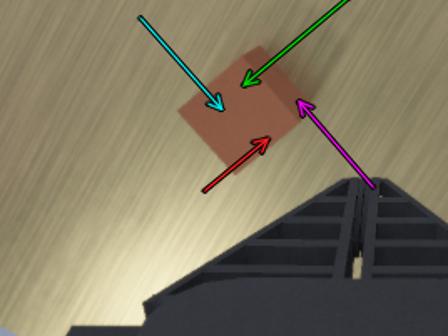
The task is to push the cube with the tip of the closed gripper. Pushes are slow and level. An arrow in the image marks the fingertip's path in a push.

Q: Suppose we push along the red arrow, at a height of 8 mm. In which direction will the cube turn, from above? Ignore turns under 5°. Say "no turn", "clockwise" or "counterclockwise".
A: counterclockwise
